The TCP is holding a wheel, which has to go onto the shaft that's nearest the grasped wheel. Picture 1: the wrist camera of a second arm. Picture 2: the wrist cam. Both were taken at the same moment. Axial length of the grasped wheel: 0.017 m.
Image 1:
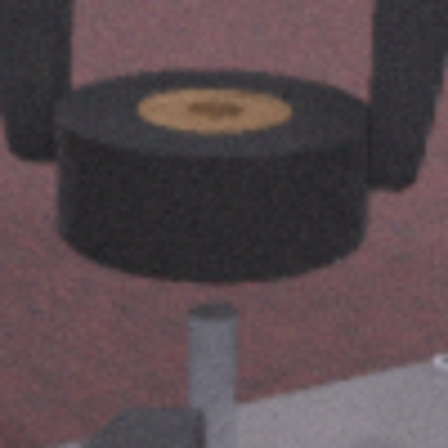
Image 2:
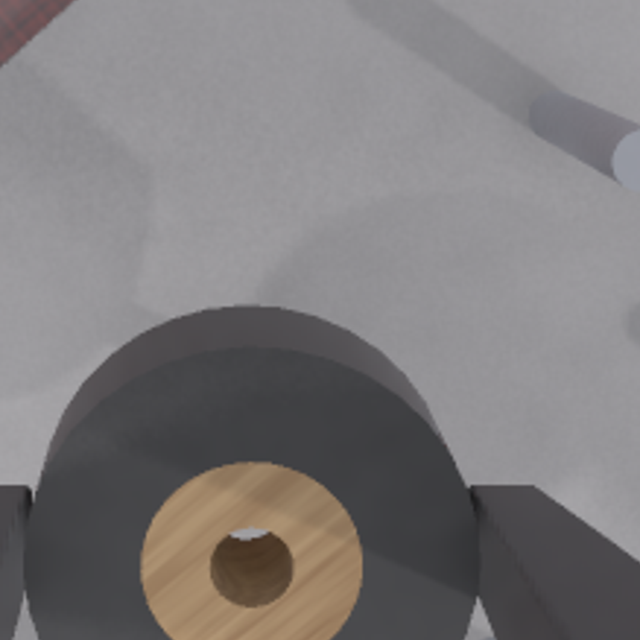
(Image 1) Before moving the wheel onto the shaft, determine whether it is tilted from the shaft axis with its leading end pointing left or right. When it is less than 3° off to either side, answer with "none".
none
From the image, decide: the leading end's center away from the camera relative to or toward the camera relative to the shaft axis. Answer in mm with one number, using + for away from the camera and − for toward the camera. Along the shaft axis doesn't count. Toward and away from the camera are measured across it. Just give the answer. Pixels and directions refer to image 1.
+2
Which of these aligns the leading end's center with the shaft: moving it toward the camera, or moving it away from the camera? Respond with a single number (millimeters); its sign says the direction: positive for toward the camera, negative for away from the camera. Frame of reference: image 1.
+2
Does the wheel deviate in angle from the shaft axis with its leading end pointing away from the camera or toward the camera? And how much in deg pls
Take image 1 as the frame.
0°
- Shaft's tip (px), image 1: [213, 311]
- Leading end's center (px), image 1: [212, 229]
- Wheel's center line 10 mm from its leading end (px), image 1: [213, 158]
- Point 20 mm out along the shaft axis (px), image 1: [215, 170]
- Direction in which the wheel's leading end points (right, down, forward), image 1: [-0.04, 0.96, 0.29]
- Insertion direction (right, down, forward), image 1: [-0.04, 0.96, 0.29]
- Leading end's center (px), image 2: [246, 503]
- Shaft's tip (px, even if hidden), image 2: [250, 487]
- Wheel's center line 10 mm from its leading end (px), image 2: [249, 539]
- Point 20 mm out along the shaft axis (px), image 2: [256, 558]
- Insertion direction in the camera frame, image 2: [0.00, -0.21, 0.98]
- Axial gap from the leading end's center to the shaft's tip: 11 mm
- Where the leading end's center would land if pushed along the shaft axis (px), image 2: [243, 467]
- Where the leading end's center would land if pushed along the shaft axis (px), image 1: [211, 304]
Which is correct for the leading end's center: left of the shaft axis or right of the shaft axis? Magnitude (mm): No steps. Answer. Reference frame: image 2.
Left, 1 mm
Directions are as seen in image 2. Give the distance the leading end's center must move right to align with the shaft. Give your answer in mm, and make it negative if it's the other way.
+1
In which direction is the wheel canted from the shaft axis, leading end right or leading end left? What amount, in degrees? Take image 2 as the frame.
0°
